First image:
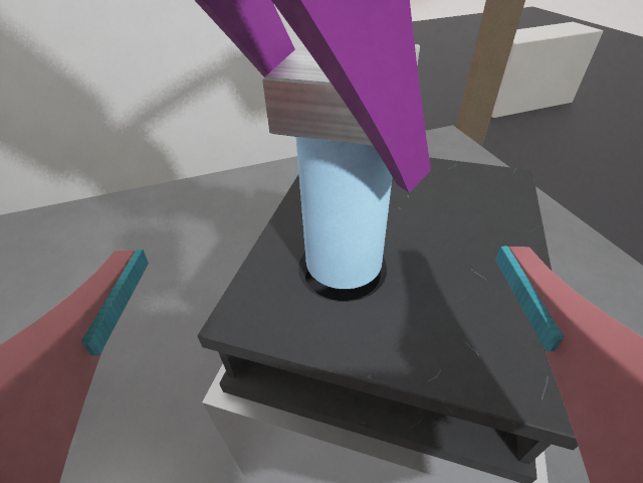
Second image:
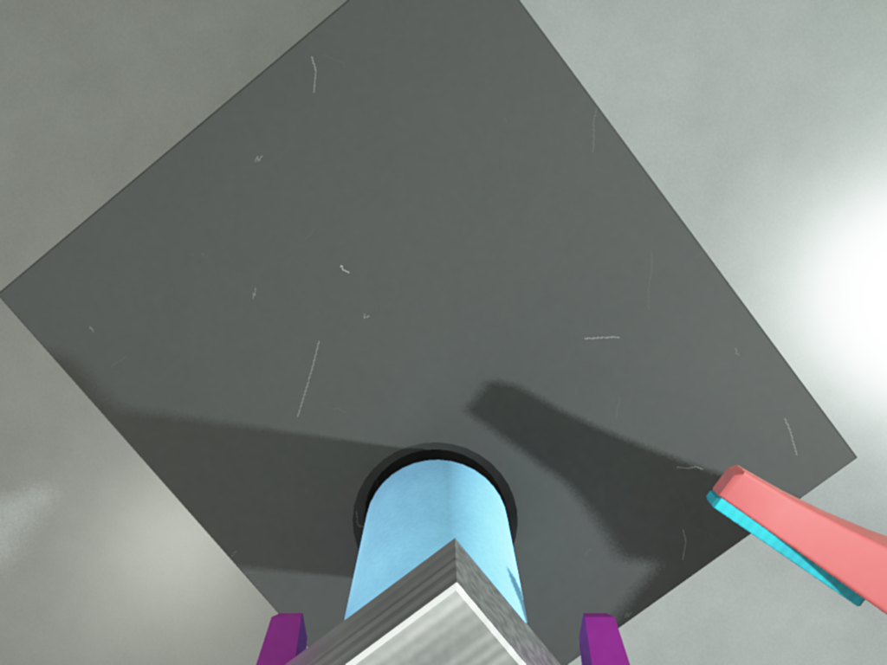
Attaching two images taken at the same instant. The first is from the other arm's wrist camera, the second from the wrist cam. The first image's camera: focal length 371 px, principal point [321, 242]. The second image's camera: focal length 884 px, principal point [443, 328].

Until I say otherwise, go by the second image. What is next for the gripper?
It's lined up and straight, so guide it straight in.
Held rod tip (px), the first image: [343, 259]
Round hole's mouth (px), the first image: [342, 266]
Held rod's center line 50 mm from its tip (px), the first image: [346, 128]
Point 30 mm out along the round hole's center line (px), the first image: [343, 200]
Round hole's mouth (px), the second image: [435, 521]
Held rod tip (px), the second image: [436, 528]
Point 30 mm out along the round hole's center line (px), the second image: [433, 593]
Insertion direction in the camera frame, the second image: [0.00, -0.17, 0.99]
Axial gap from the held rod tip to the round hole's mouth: 3.8 mm
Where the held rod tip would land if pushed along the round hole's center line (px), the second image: [436, 520]
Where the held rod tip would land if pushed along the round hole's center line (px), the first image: [343, 266]
